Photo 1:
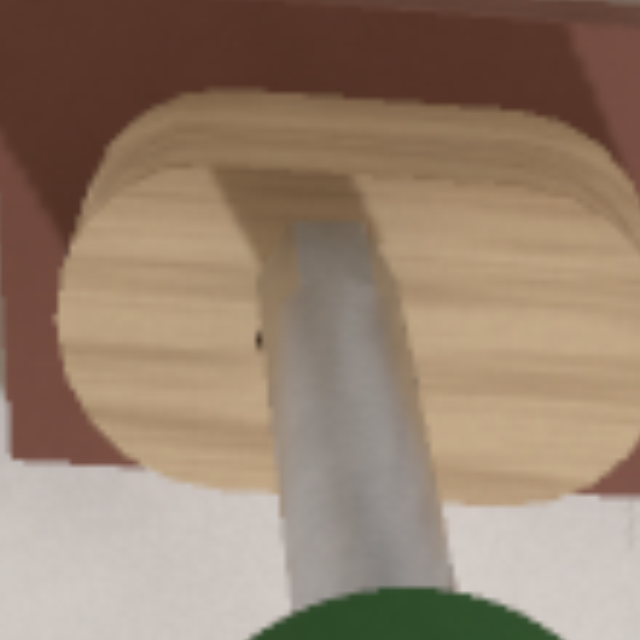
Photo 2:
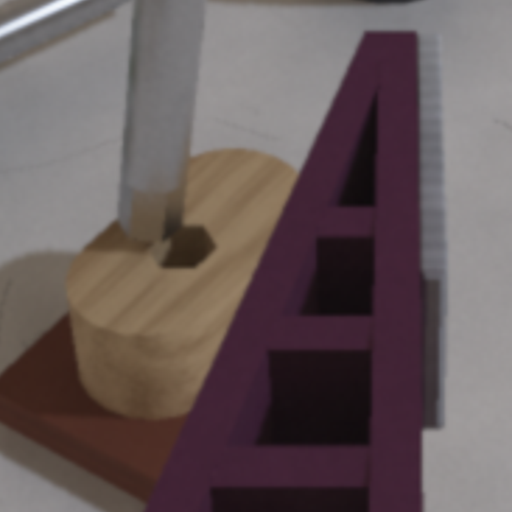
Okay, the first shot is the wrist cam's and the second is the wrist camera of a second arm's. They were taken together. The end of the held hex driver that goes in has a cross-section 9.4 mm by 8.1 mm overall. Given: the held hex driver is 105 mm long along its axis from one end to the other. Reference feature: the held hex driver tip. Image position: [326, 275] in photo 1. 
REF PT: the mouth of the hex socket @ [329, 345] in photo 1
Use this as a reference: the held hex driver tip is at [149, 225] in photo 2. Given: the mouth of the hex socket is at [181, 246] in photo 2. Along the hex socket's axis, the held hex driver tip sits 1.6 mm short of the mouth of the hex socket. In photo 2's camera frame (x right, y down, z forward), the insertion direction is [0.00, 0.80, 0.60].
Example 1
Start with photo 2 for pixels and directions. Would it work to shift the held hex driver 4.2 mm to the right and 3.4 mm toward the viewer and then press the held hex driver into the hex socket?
No. Tilt the held hex driver's rear end 9° to the left, pivoting on its leading end. Then make that move, and guide it straight in.
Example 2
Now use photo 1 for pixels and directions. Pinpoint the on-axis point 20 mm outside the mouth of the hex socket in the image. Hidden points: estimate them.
[318, 464]
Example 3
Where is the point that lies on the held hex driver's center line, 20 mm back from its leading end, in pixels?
[348, 426]
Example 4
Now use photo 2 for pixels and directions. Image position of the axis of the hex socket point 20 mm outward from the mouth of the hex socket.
[170, 138]
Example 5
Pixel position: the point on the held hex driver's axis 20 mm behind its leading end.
[159, 115]
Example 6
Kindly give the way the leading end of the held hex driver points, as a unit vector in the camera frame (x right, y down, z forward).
[-0.15, 0.81, 0.57]
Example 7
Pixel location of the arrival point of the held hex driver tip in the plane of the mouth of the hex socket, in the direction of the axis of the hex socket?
[150, 233]
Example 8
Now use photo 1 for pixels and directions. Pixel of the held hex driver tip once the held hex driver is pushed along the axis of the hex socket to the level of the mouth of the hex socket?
[327, 266]
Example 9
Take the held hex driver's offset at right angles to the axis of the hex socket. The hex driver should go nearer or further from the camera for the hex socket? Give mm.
Further, 5.4 mm.
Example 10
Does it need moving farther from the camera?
Yes.
